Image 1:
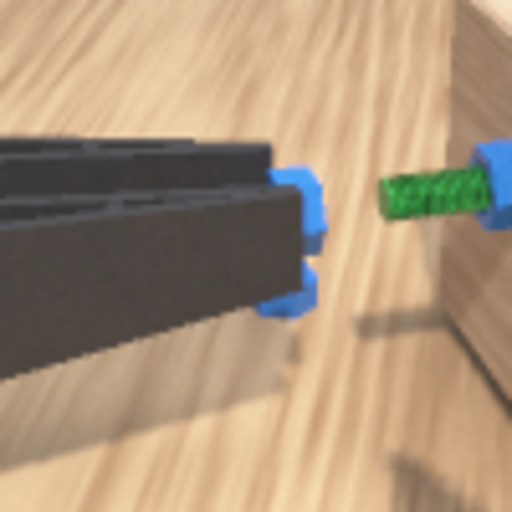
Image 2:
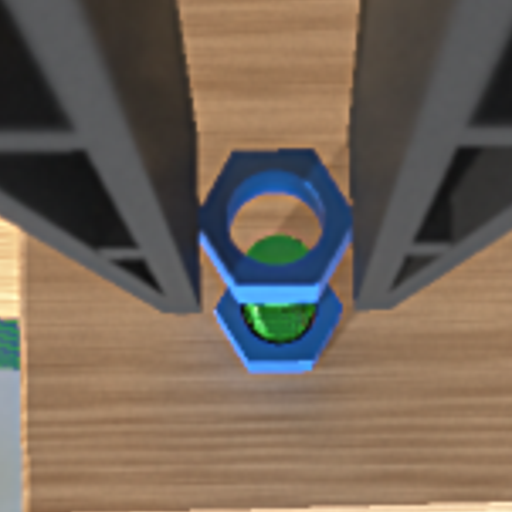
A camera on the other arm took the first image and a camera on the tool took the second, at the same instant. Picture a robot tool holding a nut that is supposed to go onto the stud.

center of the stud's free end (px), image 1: [382, 200]
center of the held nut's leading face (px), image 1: [315, 210]
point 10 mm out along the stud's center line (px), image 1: [324, 207]
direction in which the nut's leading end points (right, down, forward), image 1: [0.96, -0.14, 0.23]
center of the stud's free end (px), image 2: [278, 269]
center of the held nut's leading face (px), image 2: [276, 237]
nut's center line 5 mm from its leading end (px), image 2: [275, 222]
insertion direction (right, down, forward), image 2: [-0.07, 0.08, 0.99]
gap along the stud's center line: 11.7 mm
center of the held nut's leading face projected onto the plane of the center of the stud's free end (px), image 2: [276, 268]
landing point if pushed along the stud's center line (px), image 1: [383, 201]
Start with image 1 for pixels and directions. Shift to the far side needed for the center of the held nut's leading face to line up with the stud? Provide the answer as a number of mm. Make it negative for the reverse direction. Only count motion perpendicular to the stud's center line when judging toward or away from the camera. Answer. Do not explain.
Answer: 0.2
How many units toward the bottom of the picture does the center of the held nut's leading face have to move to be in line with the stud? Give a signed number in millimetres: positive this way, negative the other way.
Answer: -0.2
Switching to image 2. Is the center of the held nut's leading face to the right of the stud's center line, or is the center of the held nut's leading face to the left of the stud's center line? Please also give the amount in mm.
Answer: left, 0.3 mm
